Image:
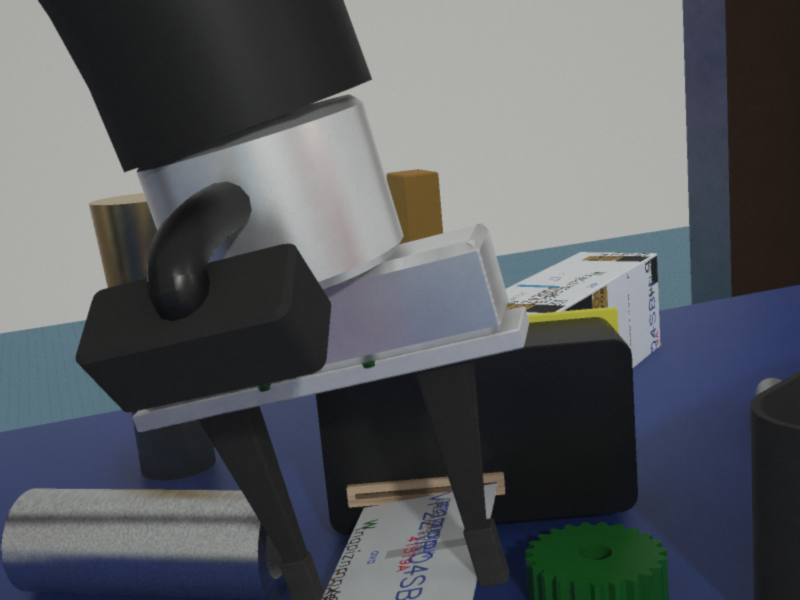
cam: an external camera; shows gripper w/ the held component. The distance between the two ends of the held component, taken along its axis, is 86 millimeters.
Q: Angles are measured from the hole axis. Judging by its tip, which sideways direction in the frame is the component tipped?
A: Right
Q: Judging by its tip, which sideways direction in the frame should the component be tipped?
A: Left
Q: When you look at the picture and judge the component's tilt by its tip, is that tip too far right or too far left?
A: The tip is too far right.
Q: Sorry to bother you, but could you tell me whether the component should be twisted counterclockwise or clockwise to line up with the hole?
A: Clockwise
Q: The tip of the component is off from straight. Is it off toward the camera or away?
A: toward
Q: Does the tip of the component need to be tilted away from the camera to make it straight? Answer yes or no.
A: yes
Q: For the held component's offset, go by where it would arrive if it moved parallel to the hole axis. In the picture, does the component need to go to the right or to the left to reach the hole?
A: It needs to go to the left.
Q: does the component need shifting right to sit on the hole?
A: no
